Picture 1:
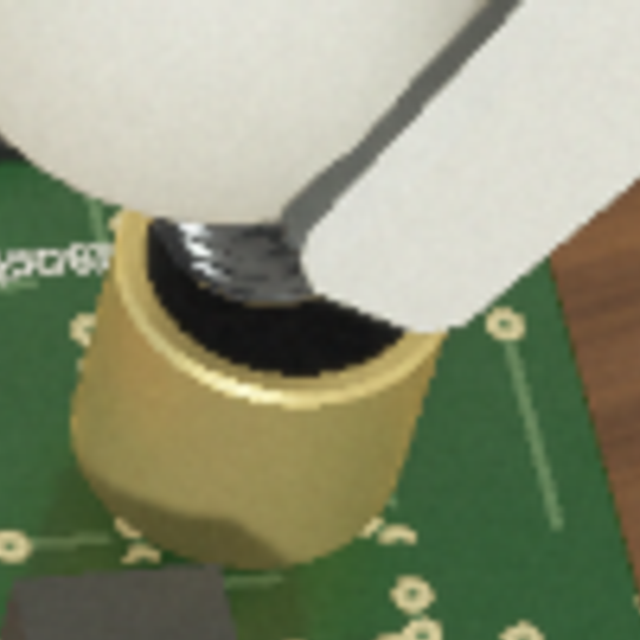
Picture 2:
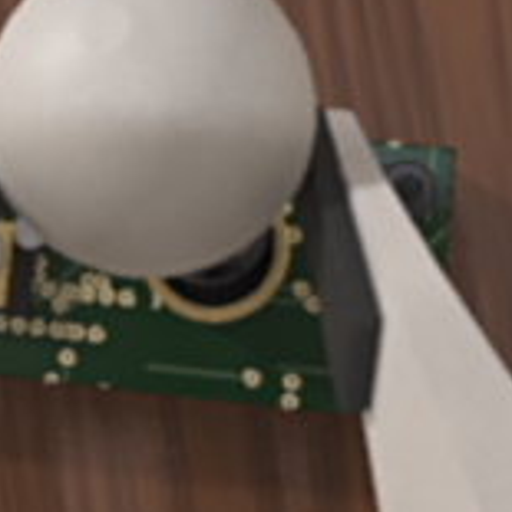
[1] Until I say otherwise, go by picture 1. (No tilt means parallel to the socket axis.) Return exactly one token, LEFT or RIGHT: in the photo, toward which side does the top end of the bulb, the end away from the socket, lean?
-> LEFT

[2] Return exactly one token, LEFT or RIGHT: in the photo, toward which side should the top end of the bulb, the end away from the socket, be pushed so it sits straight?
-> RIGHT

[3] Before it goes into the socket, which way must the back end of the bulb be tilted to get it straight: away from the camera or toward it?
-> The back end must be tilted 16.3° away from the camera.

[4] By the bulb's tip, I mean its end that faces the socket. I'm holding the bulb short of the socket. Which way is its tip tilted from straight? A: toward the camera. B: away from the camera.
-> B

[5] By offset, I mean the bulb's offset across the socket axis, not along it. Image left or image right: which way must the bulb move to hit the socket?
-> Image right

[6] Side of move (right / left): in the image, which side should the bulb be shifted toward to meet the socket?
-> Right

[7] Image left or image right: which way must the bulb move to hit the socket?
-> Image right
